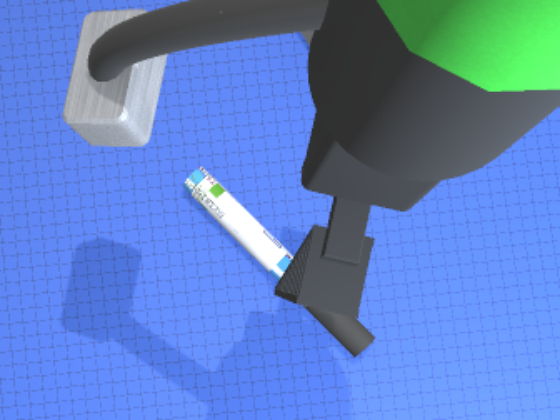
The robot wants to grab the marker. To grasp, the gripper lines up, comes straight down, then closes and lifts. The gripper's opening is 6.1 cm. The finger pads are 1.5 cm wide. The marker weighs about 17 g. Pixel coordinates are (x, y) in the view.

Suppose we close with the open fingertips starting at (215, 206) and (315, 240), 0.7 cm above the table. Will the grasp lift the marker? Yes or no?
No
